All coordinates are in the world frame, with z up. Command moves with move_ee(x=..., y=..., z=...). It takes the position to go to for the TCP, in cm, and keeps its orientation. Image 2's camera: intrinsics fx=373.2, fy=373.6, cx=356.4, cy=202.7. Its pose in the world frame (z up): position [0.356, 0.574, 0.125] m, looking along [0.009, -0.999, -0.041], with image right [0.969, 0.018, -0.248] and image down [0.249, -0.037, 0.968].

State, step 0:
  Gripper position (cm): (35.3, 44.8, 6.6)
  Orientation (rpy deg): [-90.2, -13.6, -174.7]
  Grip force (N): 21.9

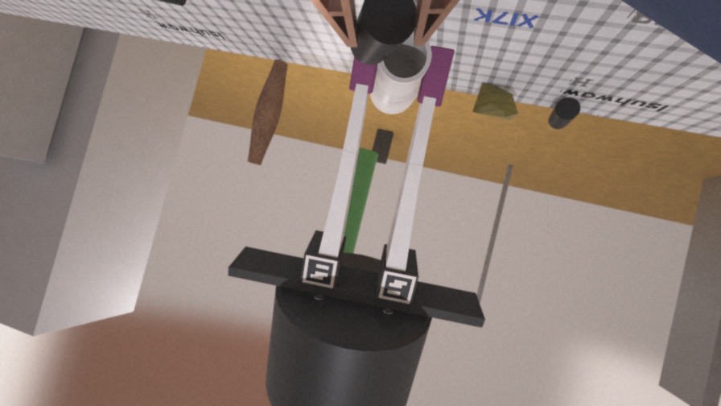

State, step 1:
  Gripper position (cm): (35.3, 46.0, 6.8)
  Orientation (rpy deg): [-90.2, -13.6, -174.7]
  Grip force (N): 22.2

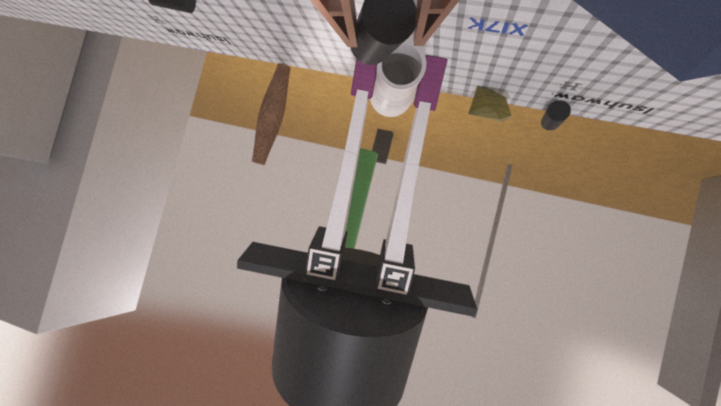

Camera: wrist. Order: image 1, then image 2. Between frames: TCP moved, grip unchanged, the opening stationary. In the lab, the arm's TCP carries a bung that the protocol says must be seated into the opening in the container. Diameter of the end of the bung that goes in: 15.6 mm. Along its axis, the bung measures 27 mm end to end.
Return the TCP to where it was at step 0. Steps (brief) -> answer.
Now at (35.3, 46.0, 6.8)
Move by (0.0, -1.2, -0.2)
x: 35.3 + 0.0 = 35.3
y: 46.0 - 1.2 = 44.8
z: 6.8 - 0.2 = 6.6
So: move_ee(x=35.3, y=44.8, z=6.6)
